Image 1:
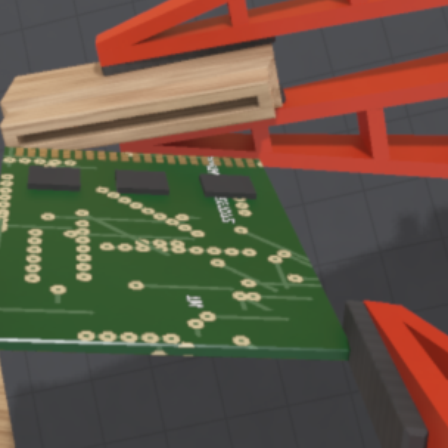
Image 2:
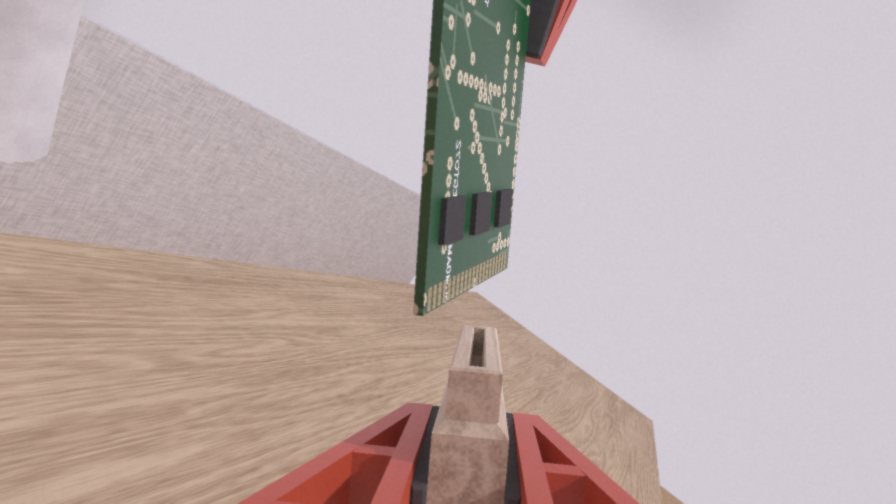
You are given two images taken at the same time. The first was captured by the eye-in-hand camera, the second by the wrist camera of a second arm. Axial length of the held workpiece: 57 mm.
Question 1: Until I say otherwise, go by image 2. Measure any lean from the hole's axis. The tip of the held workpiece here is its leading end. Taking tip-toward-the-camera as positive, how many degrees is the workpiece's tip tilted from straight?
-9 degrees

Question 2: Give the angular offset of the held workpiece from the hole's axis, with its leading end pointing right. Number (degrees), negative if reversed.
0

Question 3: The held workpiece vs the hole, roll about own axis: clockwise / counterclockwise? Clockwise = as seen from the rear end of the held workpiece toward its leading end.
Clockwise

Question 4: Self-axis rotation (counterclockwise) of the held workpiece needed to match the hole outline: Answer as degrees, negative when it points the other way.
17
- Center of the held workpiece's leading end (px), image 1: (133, 156)
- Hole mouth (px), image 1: (135, 122)
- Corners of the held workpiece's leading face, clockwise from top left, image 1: (6, 146), (257, 158), (256, 166), (6, 154)
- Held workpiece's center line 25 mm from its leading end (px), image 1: (144, 222)
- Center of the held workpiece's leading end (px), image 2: (468, 287)
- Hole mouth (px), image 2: (478, 342)
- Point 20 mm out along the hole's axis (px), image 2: (487, 229)
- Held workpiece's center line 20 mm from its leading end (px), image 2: (477, 173)
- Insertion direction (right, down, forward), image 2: [-0.08, 1.00, 0.01]
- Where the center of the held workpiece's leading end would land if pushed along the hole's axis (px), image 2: (464, 341)
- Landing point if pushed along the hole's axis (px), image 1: (137, 135)

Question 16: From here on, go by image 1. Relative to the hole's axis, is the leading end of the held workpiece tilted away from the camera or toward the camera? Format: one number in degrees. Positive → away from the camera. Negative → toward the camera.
3

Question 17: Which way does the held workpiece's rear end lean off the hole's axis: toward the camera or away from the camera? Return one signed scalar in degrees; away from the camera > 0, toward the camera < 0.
-3
